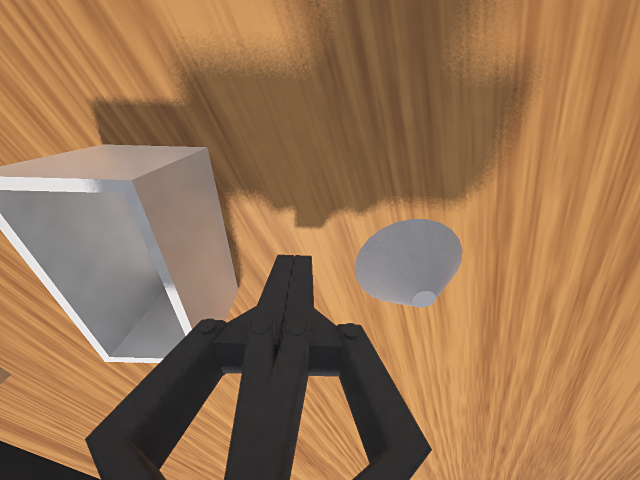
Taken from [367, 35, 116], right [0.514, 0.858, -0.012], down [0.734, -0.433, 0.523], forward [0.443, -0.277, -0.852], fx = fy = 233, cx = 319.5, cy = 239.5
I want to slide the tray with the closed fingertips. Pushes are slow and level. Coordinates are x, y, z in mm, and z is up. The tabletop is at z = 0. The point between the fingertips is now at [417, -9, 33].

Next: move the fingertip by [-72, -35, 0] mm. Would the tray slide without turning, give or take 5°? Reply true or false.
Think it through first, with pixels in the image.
The push goes from [294, 268] to [100, 170].
In the image, it goes mostly left.
The center of mass is at [160, 252]. Projected to the push's height, it's at [144, 266].
The push's line passes above the center of mass.
Pushing left, above the center of mass, turns it counterclockwise.
Answer: false
